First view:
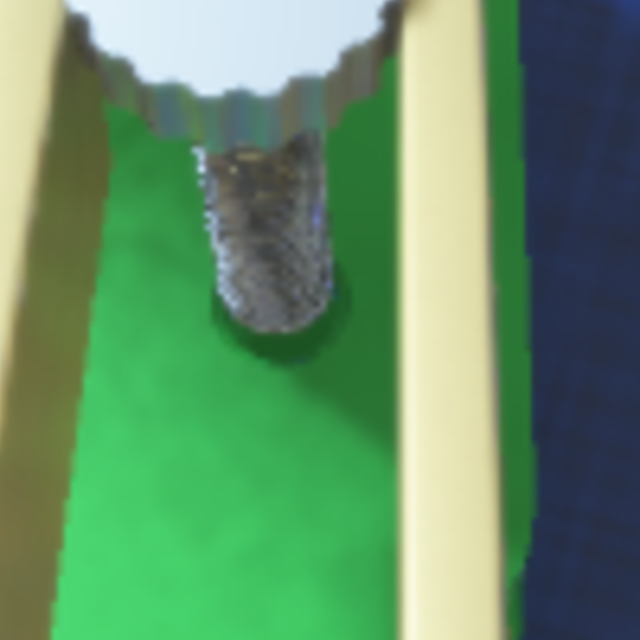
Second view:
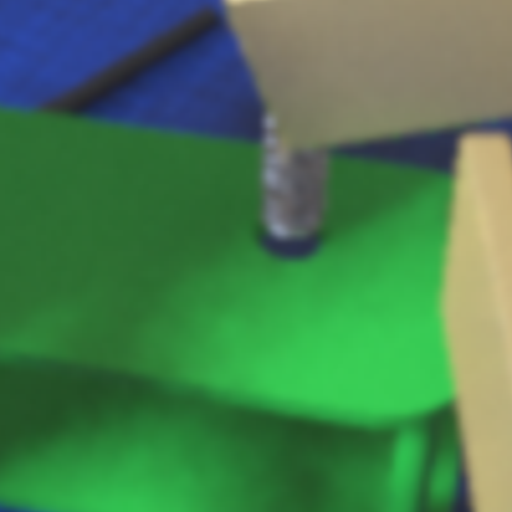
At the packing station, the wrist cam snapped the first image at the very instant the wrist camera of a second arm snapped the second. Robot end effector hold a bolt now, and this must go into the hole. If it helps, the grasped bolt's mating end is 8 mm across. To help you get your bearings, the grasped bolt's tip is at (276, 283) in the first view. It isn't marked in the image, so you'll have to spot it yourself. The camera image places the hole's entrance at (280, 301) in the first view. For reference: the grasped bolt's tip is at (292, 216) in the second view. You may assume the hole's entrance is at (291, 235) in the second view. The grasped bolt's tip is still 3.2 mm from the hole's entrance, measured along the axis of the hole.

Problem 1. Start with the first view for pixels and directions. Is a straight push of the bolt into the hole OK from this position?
Yes. It's lined up and straight, so slide it straight in.
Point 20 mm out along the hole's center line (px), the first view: (265, 179)
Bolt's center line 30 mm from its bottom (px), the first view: (251, 82)
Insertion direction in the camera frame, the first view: [0.01, 0.49, 0.87]
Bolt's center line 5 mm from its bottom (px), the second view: (294, 186)
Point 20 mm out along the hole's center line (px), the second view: (299, 111)
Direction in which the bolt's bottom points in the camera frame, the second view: [0.00, 0.76, 0.65]
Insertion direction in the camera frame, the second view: [0.00, 0.76, 0.65]
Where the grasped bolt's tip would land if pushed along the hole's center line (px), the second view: (291, 235)
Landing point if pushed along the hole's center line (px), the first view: (279, 301)

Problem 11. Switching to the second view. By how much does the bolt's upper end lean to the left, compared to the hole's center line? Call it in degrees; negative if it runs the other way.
0

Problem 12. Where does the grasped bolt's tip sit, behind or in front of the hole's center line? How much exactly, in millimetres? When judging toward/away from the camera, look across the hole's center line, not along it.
In front, 0.1 mm
